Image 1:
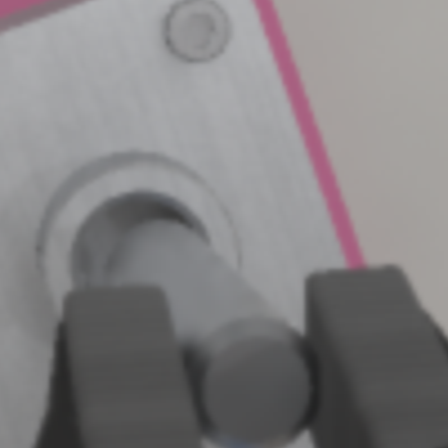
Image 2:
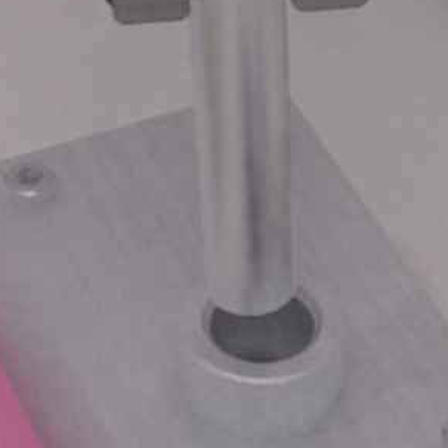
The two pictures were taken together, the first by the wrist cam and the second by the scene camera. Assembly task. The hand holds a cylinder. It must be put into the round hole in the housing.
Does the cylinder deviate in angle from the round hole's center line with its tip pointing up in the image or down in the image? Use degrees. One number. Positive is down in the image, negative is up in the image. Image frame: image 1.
0
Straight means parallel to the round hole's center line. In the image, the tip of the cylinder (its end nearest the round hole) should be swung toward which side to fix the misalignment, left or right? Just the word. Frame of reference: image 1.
right
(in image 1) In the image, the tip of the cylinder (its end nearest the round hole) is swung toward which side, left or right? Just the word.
left
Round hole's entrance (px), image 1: [141, 262]
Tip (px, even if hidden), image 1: [158, 272]
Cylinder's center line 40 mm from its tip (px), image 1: [238, 367]
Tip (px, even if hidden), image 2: [251, 290]
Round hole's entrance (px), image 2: [262, 319]
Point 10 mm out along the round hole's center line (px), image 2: [263, 246]
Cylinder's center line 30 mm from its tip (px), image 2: [239, 58]
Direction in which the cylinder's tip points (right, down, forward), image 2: [0.06, 0.77, 0.64]
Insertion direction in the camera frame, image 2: [0.01, 0.77, 0.64]
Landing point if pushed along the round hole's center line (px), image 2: [251, 318]
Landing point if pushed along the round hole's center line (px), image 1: [154, 265]
